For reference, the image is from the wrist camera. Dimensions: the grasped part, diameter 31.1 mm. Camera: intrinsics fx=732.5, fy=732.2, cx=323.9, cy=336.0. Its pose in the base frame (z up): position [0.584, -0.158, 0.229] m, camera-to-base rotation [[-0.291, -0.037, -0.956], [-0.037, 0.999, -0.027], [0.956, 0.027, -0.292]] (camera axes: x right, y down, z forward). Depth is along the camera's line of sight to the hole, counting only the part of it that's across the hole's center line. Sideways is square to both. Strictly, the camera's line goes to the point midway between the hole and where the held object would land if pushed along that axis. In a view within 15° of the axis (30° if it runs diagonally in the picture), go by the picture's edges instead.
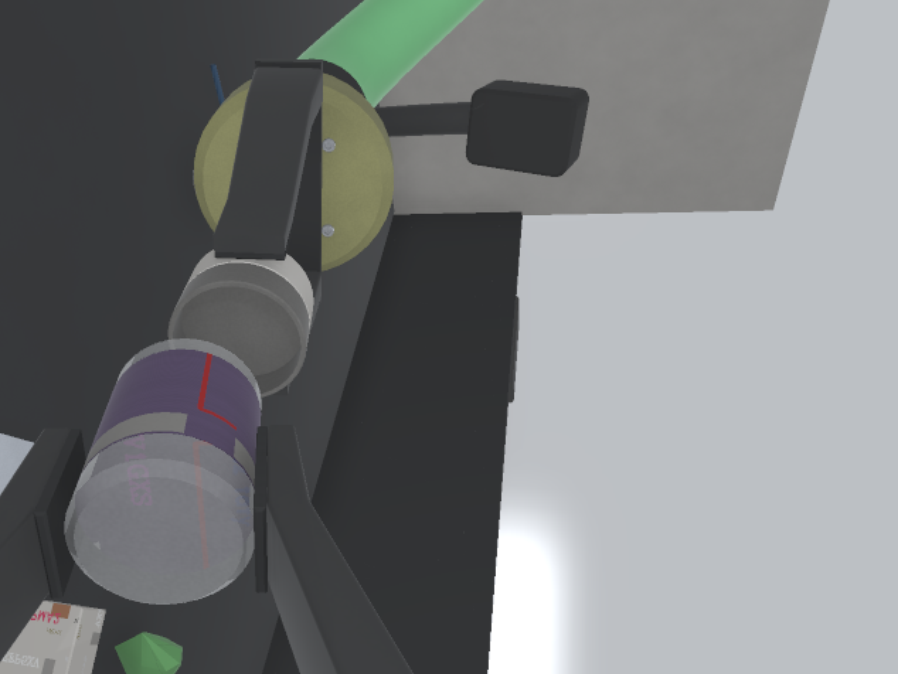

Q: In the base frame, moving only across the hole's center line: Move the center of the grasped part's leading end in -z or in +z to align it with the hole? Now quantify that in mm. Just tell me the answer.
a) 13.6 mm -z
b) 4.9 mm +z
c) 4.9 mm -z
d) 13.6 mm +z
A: b

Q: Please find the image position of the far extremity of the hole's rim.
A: [219, 392]

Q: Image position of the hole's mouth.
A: [236, 343]

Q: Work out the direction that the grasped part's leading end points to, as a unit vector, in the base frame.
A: [-0.82, -0.48, -0.32]

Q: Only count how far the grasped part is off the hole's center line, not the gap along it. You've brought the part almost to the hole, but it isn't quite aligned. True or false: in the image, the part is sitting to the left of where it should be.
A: True

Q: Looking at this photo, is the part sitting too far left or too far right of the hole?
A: It's sitting too far left.

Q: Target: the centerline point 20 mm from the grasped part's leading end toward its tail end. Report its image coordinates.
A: [178, 453]

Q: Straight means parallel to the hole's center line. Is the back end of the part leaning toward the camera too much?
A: Yes

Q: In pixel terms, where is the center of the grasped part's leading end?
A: [189, 398]

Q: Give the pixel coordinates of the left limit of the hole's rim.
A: [174, 322]

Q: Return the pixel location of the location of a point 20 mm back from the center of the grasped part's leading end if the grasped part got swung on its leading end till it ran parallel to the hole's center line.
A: [166, 458]

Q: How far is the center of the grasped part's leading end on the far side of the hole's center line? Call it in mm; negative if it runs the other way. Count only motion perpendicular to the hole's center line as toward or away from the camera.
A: -1.2

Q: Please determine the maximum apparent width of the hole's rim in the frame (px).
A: 129

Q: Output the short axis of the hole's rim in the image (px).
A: 107

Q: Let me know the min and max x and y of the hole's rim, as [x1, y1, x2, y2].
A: [173, 286, 300, 395]

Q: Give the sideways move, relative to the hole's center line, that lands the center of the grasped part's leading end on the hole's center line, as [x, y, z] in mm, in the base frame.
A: [-3.0, 2.7, 4.9]

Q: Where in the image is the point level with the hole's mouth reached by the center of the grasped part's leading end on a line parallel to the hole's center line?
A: [214, 332]

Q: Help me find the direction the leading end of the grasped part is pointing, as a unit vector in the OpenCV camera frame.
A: [-0.05, -0.45, 0.89]

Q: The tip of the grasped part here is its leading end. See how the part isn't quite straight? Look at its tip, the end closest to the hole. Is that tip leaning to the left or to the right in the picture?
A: Left

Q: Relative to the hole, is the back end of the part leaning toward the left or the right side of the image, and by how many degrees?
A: Toward the right side, 5 degrees
